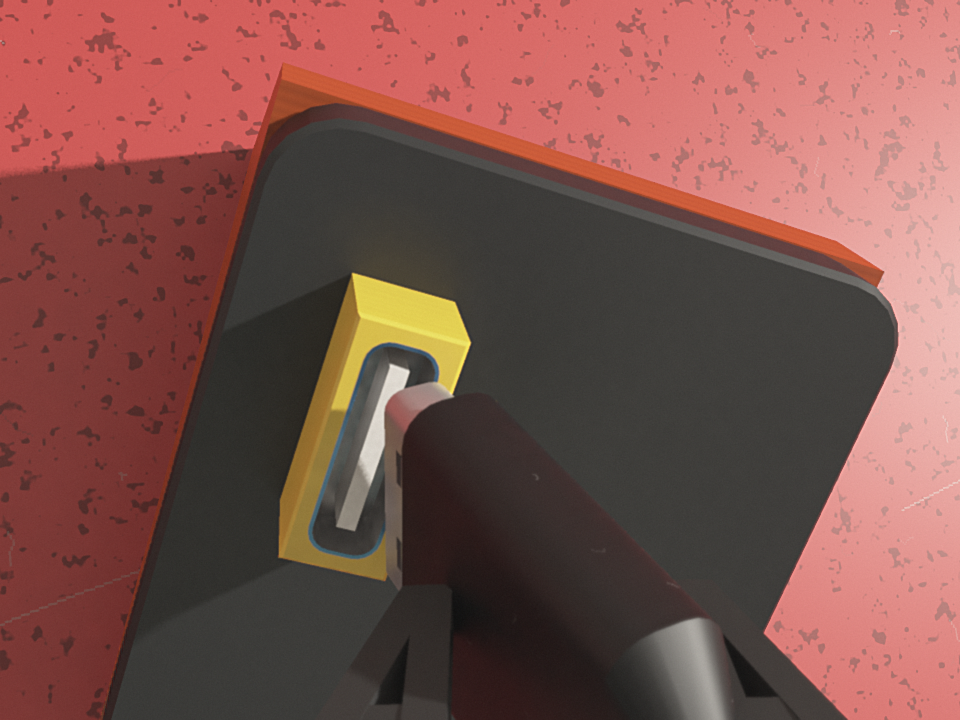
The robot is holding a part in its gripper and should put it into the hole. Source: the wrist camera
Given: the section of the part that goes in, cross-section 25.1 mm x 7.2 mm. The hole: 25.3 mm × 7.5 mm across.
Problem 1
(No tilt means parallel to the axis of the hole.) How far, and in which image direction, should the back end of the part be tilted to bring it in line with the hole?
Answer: 18° to the left

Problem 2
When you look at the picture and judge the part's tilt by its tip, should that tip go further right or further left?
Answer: The tip should go further right.

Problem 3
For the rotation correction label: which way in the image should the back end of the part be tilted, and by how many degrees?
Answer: Left, 18°

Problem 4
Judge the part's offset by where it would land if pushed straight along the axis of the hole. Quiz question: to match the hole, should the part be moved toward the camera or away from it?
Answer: Toward it

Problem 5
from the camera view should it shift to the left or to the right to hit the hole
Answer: to the left

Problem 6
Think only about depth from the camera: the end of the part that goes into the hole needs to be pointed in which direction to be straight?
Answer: Away from the camera

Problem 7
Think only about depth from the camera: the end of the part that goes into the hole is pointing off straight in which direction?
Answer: Toward the camera

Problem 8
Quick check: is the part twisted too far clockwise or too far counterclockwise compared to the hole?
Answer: counterclockwise
